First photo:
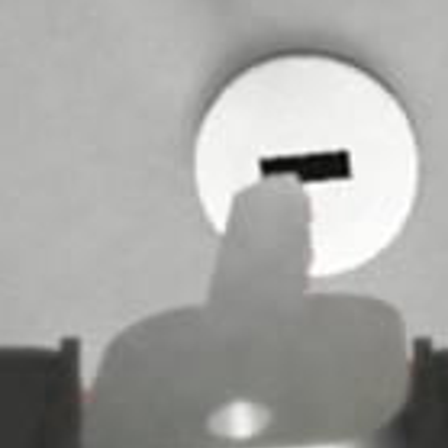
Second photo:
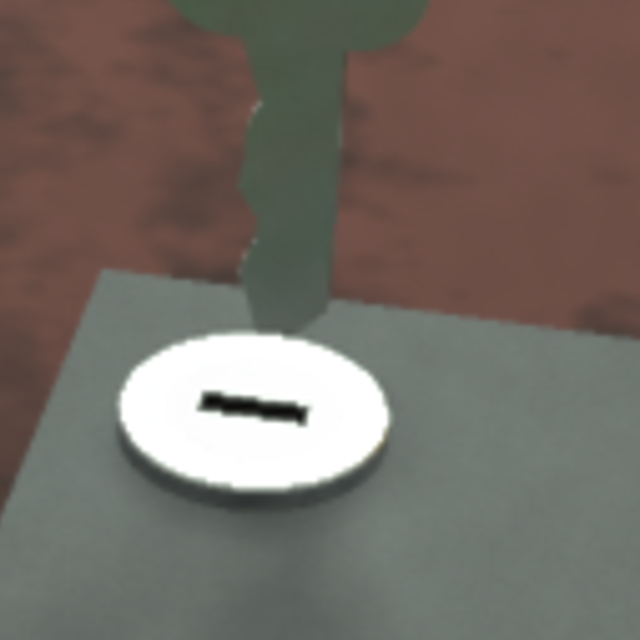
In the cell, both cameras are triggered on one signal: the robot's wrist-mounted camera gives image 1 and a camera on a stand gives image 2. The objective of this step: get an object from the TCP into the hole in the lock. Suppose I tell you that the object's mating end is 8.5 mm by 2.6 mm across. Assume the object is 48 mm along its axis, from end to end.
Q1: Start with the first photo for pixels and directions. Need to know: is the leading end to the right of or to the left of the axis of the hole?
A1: Left
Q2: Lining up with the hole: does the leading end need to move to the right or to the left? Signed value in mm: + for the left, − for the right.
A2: -1.9
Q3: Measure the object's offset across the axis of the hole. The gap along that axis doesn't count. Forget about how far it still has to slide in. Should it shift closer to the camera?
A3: No
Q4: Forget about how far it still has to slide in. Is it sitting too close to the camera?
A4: Yes
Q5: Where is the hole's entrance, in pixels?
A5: (305, 168)
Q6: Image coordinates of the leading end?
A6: (282, 188)
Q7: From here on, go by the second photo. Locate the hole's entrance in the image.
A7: (253, 408)
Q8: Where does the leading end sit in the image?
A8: (274, 328)
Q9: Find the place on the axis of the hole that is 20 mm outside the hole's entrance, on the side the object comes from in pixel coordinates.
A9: (265, 194)
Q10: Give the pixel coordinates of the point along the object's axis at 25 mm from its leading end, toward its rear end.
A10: (290, 51)
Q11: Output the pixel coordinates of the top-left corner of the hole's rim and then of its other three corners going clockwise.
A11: (202, 390), (312, 405), (305, 427), (194, 411)
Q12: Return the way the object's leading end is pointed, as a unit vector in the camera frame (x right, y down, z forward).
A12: [-0.05, 0.89, 0.45]
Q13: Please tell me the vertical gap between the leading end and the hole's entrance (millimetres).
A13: 8.8 mm
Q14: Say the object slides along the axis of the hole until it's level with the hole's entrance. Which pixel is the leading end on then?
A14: (269, 421)
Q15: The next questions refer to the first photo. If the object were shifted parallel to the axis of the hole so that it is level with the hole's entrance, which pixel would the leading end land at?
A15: (287, 155)
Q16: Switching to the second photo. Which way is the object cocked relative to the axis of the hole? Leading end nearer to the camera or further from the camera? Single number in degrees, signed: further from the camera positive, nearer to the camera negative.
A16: 0
